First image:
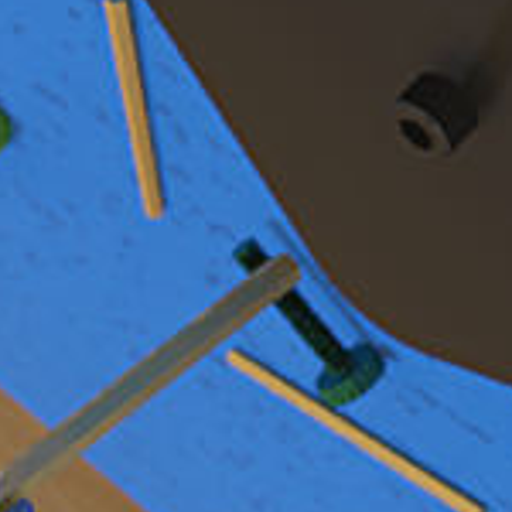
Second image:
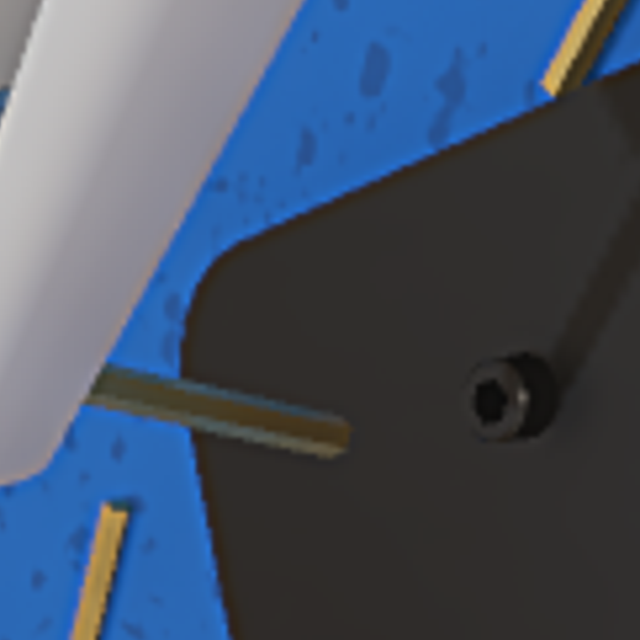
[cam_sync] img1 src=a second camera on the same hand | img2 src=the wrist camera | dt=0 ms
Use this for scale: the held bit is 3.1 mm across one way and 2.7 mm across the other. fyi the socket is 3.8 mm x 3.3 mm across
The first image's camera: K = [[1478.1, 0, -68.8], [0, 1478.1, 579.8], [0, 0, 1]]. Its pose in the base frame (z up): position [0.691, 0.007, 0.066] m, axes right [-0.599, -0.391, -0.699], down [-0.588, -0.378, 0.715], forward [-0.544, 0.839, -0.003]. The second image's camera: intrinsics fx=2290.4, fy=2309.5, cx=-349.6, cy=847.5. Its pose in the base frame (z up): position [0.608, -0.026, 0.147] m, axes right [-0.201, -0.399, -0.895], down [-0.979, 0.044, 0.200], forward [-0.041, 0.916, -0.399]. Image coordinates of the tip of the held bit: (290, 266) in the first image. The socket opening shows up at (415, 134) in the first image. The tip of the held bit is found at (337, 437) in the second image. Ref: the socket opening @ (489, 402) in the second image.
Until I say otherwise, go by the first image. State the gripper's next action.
Swing the held bit's tail end 6.6° right and 15.6° farther from the camera, pivoting on its leading end. Turn it 13.6° clockwise, as seen from its tail end. Move the held bit 0.9 mm closer to the camera. Then guide it straight in.
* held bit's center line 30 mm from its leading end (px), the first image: (26, 472)
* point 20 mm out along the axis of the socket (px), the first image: (248, 305)
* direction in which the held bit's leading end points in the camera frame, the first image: [0.76, -0.60, 0.27]
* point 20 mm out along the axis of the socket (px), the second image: (287, 435)
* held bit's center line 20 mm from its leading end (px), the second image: (142, 394)
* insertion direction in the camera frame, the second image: [0.89, -0.20, 0.40]
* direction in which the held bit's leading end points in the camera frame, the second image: [0.84, 0.06, 0.53]
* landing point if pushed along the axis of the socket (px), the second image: (485, 412)
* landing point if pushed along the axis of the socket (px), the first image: (413, 139)
